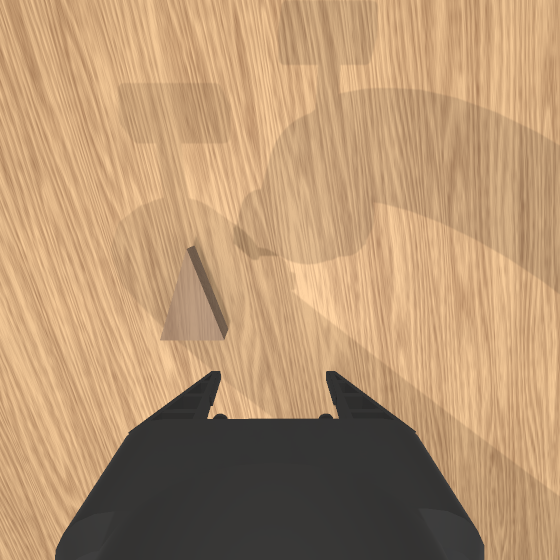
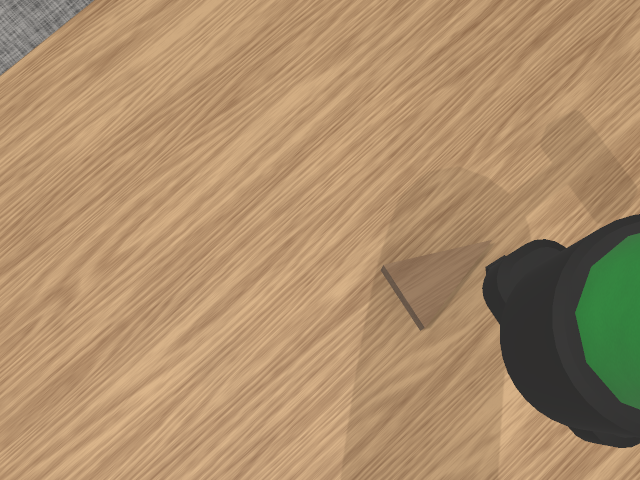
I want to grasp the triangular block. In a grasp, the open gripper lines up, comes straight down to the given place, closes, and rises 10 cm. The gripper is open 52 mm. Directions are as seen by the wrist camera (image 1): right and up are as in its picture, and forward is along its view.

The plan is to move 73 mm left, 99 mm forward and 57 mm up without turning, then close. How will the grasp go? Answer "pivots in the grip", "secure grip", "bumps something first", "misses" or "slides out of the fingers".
secure grip

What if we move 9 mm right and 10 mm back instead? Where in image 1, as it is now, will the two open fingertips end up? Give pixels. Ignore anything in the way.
[236, 381] and [348, 381]

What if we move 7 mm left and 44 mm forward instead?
[222, 354] and [304, 354]
